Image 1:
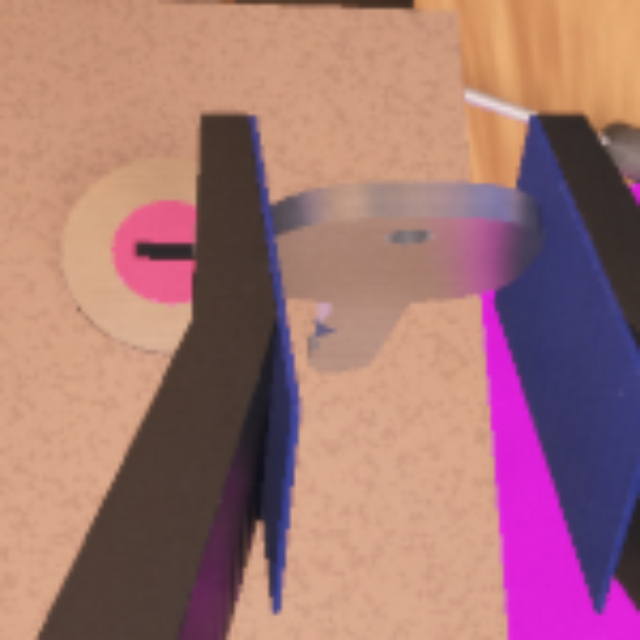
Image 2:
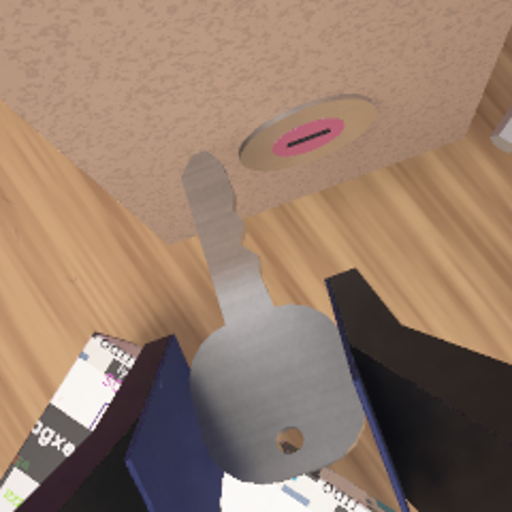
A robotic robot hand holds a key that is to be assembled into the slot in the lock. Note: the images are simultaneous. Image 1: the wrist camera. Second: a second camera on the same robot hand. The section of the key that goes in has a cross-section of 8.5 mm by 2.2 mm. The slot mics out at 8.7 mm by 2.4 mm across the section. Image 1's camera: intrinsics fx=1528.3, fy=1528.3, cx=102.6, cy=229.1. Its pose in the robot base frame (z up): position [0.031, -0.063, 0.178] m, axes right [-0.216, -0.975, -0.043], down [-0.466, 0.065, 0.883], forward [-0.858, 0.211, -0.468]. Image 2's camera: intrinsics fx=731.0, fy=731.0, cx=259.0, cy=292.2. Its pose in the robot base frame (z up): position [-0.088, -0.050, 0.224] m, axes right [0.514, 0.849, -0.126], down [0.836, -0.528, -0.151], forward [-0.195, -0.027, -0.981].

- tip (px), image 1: (329, 363)
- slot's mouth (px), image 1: (170, 251)
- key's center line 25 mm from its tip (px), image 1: (362, 302)
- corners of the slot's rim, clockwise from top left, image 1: (135, 241), (205, 244), (204, 261), (134, 258)
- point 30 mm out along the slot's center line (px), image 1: (180, 123)
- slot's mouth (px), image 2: (308, 137)
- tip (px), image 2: (201, 155)
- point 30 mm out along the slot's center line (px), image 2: (363, 285)
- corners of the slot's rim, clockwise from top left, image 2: (286, 143), (329, 127), (330, 132), (287, 148)
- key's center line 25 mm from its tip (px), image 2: (242, 287)
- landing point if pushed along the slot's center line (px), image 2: (197, 145)
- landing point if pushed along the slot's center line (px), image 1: (327, 369)
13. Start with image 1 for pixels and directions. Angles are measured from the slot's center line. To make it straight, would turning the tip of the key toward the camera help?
Yes
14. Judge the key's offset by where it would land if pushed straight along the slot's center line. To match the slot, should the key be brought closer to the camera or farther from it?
Farther
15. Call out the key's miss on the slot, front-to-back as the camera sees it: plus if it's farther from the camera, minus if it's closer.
-11 mm
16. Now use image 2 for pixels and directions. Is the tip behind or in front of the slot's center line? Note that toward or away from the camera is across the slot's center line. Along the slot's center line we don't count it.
in front
